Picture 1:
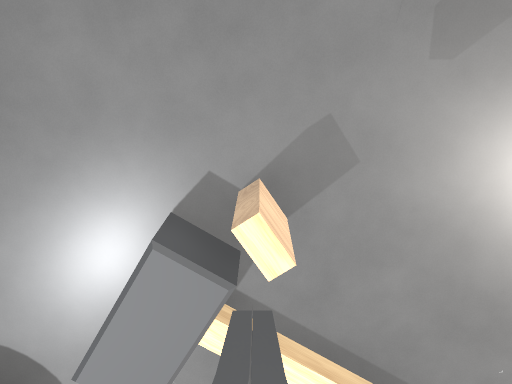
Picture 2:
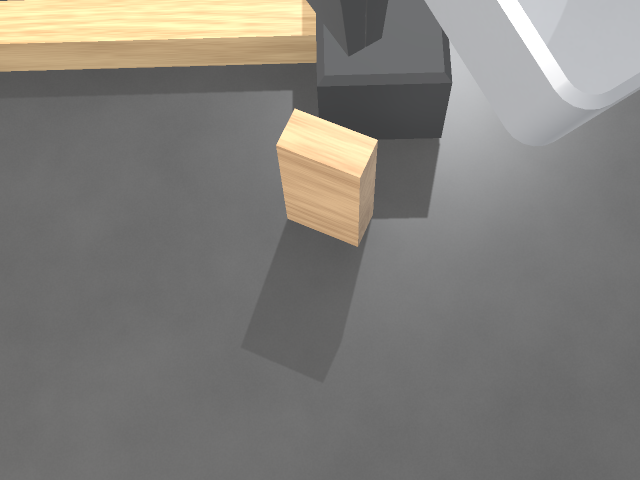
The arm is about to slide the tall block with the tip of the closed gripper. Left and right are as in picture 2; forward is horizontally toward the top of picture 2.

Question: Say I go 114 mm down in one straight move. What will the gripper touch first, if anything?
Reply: The tall block
